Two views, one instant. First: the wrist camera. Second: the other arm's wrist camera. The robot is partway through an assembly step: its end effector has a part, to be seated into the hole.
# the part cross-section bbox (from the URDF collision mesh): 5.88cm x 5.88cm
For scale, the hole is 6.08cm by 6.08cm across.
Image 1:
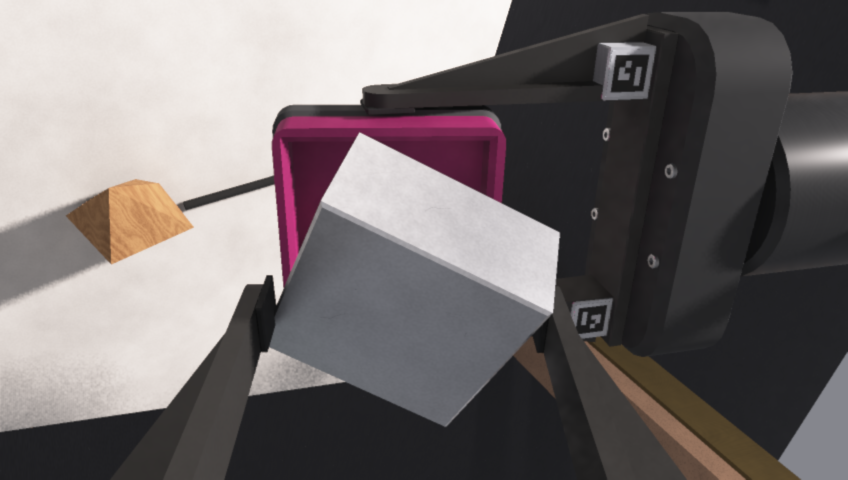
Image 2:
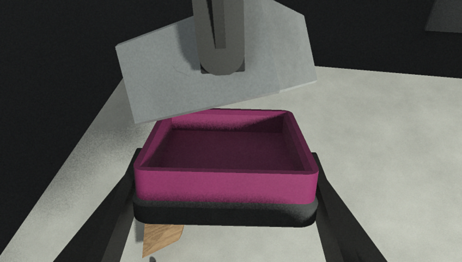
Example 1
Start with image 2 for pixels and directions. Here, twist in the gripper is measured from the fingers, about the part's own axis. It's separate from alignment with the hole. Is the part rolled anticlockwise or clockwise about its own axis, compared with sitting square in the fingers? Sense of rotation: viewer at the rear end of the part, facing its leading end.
clockwise
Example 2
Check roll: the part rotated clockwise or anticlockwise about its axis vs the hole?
clockwise
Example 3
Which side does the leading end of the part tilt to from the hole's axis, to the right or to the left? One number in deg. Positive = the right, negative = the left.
15
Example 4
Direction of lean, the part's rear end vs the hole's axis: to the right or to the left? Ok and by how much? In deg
15° left
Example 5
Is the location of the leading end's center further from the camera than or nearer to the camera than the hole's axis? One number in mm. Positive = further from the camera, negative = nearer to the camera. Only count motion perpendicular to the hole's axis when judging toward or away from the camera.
-7.1
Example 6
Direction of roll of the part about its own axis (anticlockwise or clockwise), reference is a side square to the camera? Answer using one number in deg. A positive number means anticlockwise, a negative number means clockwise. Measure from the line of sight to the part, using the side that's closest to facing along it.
-25
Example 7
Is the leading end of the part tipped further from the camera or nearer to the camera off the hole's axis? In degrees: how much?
18° nearer
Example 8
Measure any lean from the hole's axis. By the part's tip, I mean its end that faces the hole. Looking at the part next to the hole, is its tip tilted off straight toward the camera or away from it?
Its tip is tilted off toward the camera.
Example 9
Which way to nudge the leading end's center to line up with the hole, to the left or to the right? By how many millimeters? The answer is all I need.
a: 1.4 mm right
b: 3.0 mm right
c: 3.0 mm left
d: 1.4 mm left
c
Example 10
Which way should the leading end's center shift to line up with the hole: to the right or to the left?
left
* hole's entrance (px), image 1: (390, 235)
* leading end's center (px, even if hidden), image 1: (418, 251)
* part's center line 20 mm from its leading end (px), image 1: (402, 300)
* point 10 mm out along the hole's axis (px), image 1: (392, 249)
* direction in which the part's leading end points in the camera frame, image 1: [0.21, -0.63, 0.75]
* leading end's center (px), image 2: (235, 101)
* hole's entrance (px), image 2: (227, 133)
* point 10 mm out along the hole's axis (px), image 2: (227, 113)
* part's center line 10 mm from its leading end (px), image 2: (229, 78)
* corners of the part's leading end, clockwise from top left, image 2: (138, 124), (209, 106), (315, 82), (279, 93)
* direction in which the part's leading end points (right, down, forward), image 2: [0.23, 0.97, 0.08]
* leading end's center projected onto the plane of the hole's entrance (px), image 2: (233, 140)
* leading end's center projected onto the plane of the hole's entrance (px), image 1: (413, 226)
